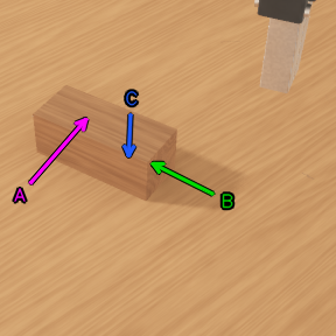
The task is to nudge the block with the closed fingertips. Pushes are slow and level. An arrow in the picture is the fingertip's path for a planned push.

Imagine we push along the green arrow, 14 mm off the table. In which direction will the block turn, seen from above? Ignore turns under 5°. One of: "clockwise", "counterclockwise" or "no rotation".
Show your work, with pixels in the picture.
The push goes from [212, 193] to [153, 163].
In the picture, it goes mostly left.
The center of mass is at [104, 141].
The push's line passes through the center of mass.
Pushing left, through the center of mass, slides it with almost no turn.
Answer: no rotation
